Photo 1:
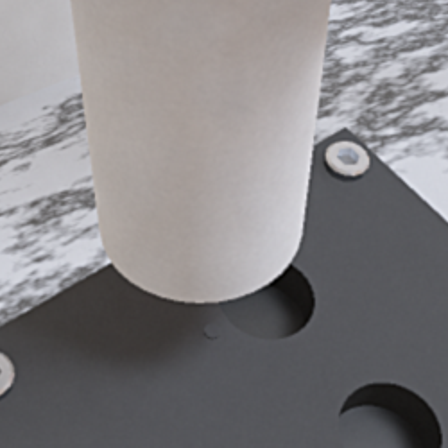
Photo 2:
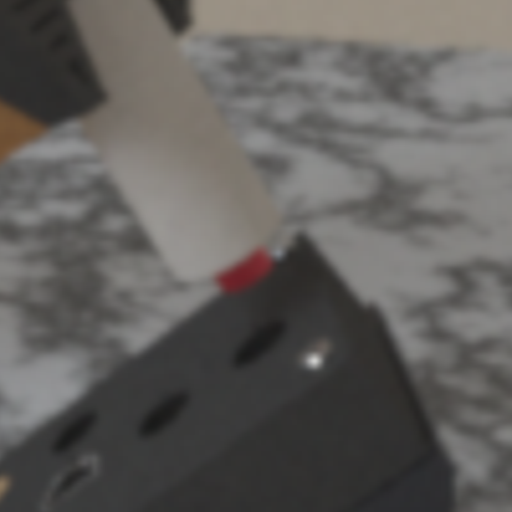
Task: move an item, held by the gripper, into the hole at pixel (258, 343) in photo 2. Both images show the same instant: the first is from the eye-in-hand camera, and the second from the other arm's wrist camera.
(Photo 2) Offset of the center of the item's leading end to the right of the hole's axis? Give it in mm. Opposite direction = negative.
6.3
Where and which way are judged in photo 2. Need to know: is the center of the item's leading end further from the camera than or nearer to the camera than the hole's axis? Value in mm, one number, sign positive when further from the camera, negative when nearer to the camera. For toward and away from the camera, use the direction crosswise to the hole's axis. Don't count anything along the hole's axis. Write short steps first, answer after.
Photo 2: tip at (247, 276), hole at (258, 343)
Photo 1: tip at (200, 258), hole at (266, 296)
Let g be the gap along the axis, d the offset away from photo 2's camera, and s the offset to the right in photo 2
s ≈ 6.3 mm
In photo 2 it looks 11.1 mm out along the axis: 0.94 g + 0.34 d = 11.1
In photo 1 it looks 1.9 mm out along the axis: 0.55 g - 0.76 d + 0.35 s = 1.9
Solving: g = 9.2 mm, d = 7.1 mm
Final answer: 7.1
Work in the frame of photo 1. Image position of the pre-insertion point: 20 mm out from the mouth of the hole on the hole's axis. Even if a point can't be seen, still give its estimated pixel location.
(296, 201)
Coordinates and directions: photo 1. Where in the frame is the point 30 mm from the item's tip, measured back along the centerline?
(200, 58)
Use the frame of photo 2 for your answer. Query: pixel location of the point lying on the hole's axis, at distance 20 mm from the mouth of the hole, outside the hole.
(192, 264)
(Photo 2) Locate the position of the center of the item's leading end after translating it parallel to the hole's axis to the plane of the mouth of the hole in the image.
(276, 312)
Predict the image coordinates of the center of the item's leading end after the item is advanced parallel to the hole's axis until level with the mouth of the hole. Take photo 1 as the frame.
(192, 299)
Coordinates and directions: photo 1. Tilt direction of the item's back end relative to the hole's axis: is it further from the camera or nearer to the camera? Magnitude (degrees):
further, 3°
